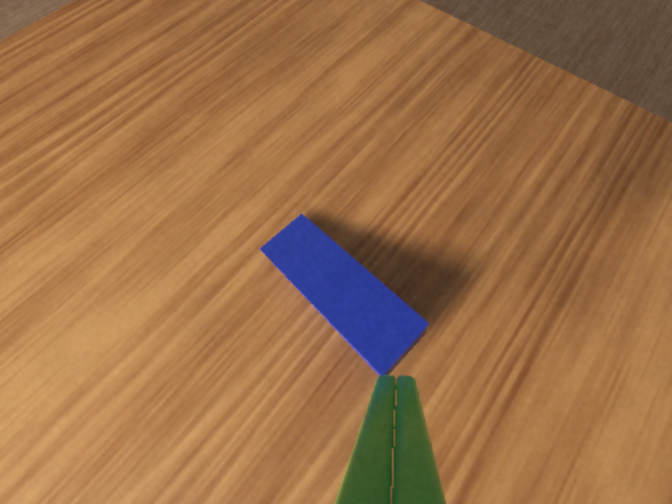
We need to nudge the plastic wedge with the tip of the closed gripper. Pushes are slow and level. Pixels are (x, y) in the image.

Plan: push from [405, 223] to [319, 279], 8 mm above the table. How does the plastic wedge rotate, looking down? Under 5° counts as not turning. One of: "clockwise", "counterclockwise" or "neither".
counterclockwise
